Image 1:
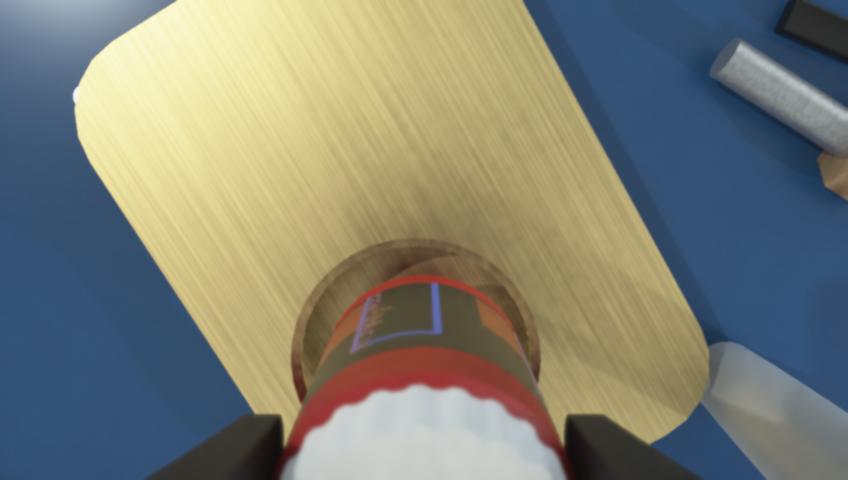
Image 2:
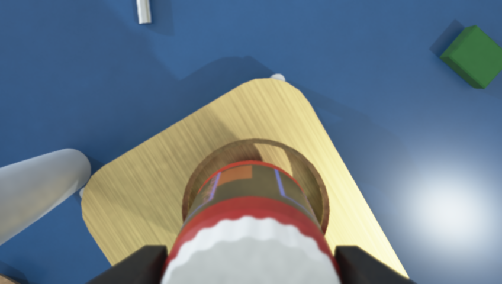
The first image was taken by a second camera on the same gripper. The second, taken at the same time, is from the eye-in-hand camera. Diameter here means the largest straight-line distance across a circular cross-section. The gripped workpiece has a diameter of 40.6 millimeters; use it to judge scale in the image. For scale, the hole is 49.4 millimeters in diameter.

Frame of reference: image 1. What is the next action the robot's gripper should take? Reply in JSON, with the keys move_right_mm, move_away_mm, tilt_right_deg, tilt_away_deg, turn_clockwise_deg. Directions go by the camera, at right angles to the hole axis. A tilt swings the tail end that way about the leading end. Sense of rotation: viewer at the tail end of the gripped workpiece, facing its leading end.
{"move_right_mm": -1.7, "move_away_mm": 0.2, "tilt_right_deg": 0, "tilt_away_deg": 0, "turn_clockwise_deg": 0}
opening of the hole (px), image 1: [415, 361]
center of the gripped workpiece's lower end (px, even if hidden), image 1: [423, 369]
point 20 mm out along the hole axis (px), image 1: [414, 395]
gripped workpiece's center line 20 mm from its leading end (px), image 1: [423, 405]
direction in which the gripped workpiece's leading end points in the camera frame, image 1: [0.00, -0.16, 0.99]
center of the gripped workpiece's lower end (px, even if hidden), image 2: [251, 216]
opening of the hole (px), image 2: [255, 211]
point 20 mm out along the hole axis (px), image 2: [256, 230]
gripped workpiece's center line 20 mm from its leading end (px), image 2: [251, 236]
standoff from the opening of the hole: 5.4 mm
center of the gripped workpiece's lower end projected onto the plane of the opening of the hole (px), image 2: [251, 212]
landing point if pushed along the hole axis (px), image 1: [423, 360]

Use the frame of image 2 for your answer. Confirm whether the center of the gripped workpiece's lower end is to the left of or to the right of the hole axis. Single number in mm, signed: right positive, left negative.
-1.7

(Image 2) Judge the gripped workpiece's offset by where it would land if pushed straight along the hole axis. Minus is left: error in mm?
-1.7 mm
